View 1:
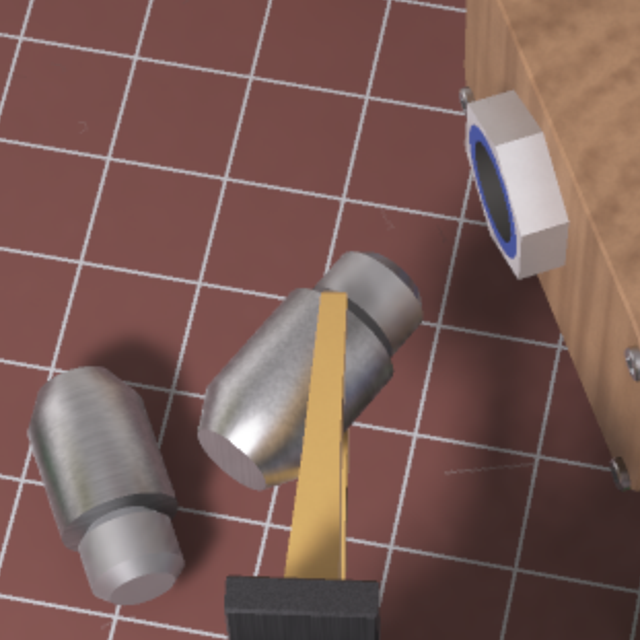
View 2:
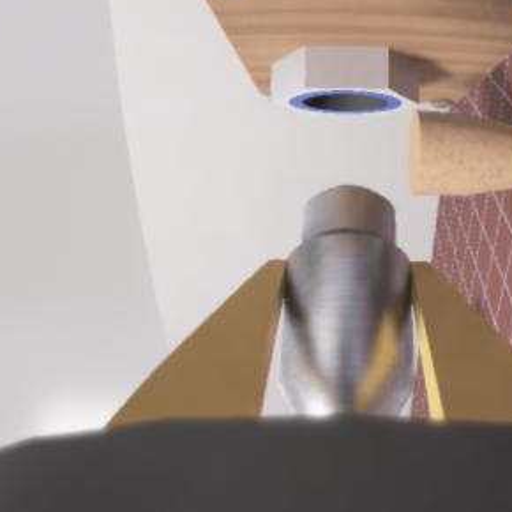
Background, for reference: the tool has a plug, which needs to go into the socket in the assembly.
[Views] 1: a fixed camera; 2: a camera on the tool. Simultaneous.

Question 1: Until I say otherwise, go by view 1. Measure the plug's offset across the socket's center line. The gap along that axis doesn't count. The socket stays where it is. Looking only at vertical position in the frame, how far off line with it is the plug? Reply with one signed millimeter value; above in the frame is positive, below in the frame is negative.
-9 mm
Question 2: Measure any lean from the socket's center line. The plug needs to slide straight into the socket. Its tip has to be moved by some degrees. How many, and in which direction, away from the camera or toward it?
17 degrees, toward the camera.
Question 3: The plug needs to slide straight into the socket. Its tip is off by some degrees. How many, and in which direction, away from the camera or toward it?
17 degrees, away from the camera.
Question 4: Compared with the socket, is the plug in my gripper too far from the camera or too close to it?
It's too close to the camera.
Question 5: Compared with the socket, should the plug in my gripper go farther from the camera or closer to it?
It should go farther from the camera.
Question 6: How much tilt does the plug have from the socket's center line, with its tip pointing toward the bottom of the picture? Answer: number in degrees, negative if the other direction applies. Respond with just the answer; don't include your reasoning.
-29
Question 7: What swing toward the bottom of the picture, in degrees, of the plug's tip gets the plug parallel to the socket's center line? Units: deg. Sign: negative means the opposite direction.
29
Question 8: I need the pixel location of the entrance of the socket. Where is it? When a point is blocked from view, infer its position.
(493,191)
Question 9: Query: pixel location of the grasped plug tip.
(391,278)
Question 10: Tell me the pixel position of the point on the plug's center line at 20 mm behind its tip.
(319,360)
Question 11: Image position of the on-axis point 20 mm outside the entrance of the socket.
(383,225)
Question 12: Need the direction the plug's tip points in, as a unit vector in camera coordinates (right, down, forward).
[0.61, -0.71, 0.36]
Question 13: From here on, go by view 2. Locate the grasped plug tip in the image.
(349,203)
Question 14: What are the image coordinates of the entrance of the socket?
(345,102)
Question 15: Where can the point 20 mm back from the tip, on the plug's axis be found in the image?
(347,296)
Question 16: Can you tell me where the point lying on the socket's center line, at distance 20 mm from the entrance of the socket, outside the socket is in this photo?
(343,195)
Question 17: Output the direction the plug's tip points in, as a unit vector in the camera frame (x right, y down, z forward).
[0.01, -0.89, 0.46]
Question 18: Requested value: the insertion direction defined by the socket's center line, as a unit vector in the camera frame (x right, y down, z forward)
[0.01, -0.99, -0.11]
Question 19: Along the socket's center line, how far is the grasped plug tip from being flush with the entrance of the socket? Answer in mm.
22 mm
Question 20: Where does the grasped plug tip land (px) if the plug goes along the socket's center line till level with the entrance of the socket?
(350,93)
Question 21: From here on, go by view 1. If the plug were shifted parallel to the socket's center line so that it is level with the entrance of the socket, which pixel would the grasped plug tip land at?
(512,241)
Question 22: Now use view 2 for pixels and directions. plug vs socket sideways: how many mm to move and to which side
1 mm, left
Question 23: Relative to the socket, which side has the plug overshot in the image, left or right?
Right
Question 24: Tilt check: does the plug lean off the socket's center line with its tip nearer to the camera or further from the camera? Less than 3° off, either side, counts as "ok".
Further
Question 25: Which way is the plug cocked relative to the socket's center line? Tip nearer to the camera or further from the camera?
Further
